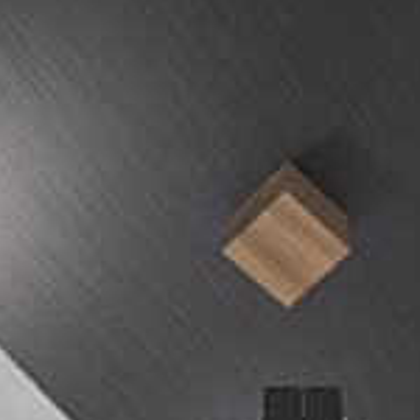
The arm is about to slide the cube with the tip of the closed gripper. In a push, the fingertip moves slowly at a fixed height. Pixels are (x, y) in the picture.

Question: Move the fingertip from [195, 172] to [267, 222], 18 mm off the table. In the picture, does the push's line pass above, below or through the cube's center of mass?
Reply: Through it

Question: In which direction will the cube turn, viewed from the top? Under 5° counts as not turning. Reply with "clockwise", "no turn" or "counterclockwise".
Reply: no turn
